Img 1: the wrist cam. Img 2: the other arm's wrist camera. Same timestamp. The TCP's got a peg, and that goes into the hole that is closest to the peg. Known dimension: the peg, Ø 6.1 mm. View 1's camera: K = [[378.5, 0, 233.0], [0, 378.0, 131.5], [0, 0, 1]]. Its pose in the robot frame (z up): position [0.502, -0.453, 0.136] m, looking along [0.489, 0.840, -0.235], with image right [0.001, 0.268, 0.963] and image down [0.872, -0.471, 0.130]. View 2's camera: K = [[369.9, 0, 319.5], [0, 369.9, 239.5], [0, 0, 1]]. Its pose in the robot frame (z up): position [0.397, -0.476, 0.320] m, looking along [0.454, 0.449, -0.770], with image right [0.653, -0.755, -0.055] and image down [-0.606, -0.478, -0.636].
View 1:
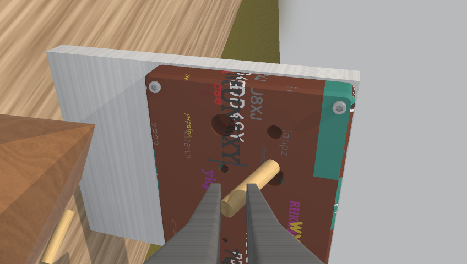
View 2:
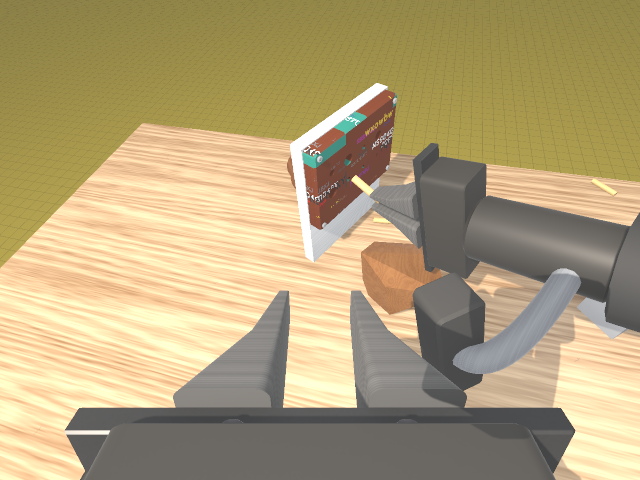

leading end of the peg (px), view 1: (272, 166)
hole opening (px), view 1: (274, 132)
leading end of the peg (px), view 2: (353, 178)
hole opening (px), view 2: (332, 173)
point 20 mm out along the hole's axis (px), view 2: (351, 182)
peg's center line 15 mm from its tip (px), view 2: (367, 189)
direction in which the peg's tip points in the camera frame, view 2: [-0.74, -0.66, 0.15]
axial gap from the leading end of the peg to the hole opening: 20 mm
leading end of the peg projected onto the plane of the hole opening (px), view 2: (334, 168)
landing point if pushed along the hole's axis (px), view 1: (281, 139)
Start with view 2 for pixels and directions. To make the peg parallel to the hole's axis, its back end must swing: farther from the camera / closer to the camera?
closer
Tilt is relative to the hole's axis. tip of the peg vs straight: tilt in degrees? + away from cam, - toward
-16°
